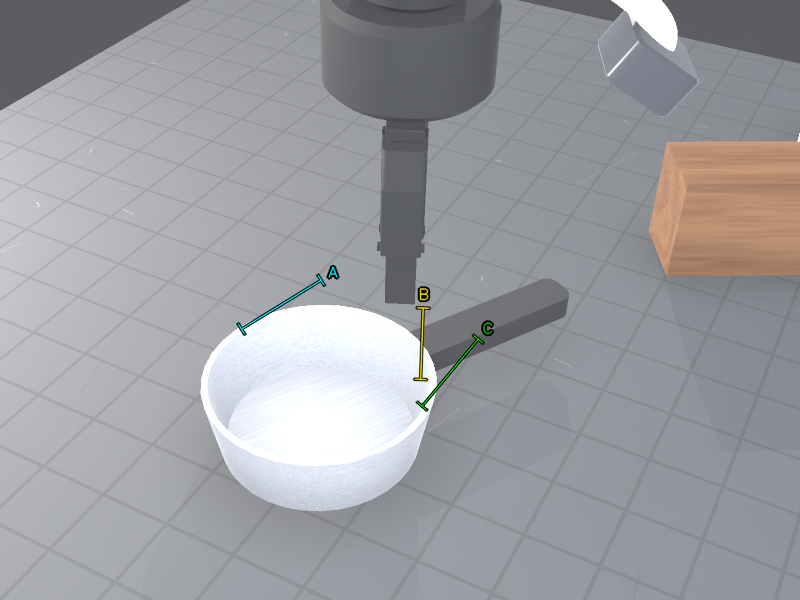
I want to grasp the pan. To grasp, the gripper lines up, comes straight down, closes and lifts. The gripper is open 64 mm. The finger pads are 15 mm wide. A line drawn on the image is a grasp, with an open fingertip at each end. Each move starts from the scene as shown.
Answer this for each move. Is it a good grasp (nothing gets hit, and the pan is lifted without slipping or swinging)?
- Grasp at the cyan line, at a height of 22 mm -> No
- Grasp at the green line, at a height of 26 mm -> No
